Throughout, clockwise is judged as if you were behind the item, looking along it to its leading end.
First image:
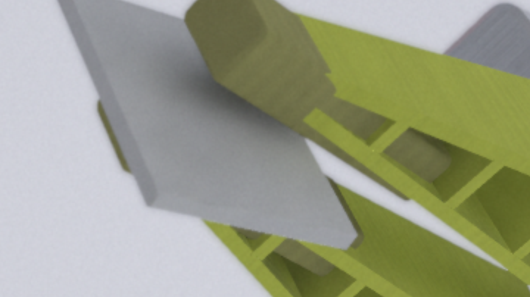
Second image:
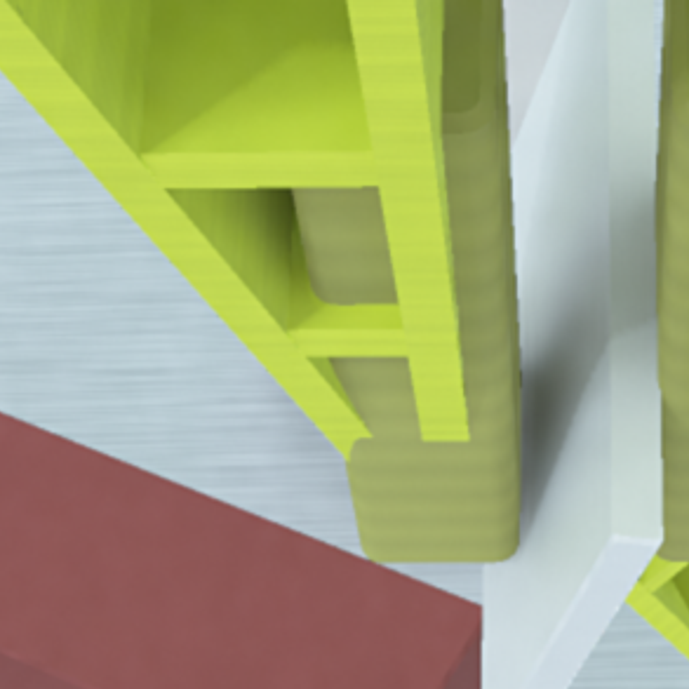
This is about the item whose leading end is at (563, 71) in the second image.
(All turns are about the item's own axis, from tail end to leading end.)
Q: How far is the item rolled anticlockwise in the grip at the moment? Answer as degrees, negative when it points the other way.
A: -14.9
